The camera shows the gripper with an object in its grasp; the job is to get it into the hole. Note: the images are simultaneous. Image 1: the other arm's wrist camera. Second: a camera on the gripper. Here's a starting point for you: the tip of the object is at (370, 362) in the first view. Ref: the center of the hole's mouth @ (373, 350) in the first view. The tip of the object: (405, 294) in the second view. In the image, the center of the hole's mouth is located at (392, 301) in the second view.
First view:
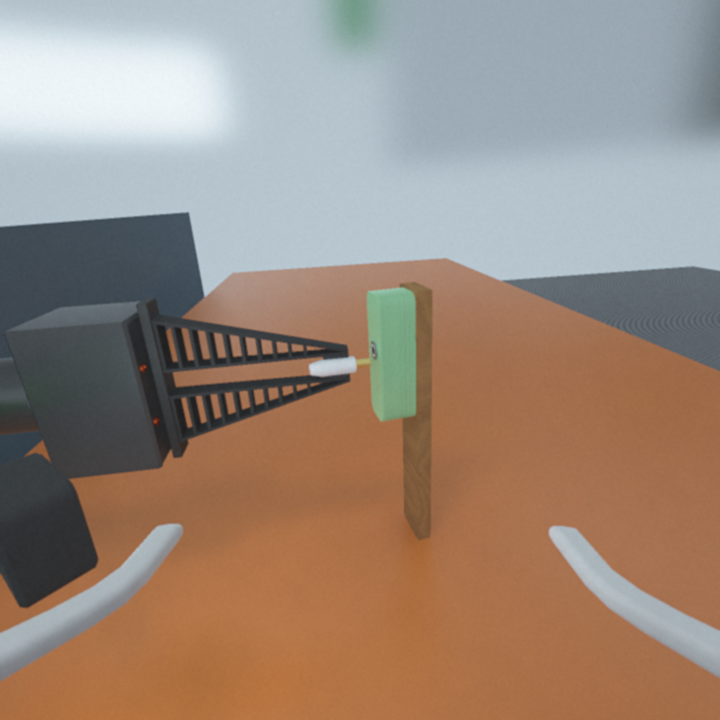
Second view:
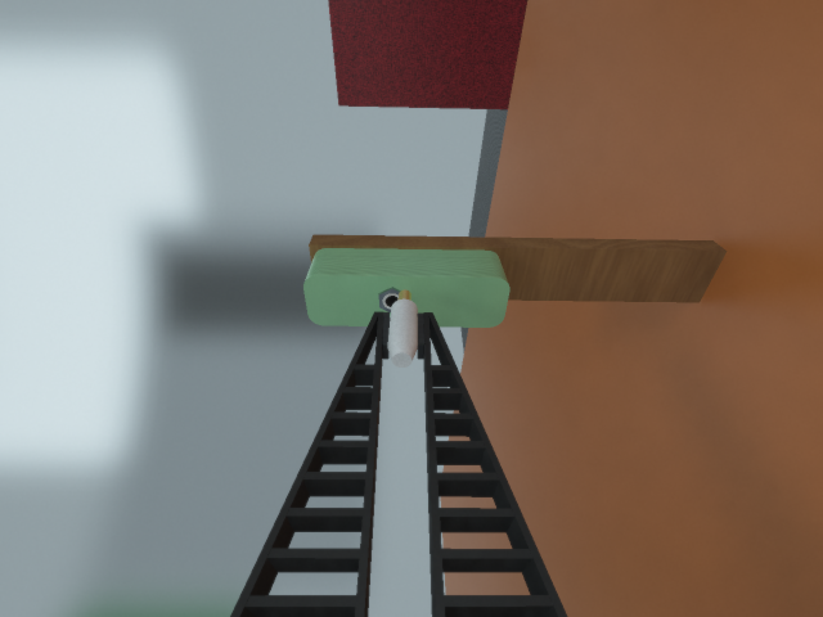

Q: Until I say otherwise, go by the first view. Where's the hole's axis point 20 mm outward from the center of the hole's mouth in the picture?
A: (343, 354)
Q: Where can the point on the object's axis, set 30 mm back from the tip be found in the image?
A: (325, 367)
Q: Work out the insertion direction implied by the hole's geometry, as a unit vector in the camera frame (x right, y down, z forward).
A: [0.96, -0.14, 0.22]
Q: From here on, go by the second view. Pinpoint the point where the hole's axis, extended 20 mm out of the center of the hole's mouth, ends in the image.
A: (391, 331)
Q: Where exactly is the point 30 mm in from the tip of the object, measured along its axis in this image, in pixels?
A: (402, 341)
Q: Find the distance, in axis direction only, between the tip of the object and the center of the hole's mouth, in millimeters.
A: 4 mm
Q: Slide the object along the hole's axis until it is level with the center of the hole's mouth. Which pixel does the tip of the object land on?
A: (405, 288)
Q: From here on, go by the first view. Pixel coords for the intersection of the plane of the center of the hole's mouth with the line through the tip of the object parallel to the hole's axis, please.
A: (376, 361)
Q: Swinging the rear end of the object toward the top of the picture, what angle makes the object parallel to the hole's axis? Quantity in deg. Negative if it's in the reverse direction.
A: -1
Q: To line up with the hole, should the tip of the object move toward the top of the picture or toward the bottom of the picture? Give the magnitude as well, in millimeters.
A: up, 7 mm
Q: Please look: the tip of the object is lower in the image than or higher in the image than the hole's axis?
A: lower
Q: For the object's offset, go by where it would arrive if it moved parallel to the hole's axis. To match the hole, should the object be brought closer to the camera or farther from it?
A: Farther
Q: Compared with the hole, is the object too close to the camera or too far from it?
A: Too close
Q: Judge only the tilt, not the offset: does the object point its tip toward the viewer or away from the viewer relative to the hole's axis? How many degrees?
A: away, 1°
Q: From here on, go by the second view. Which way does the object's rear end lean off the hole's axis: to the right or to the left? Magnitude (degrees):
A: left, 1°
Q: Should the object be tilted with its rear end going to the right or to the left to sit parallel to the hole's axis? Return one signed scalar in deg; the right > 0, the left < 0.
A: +1
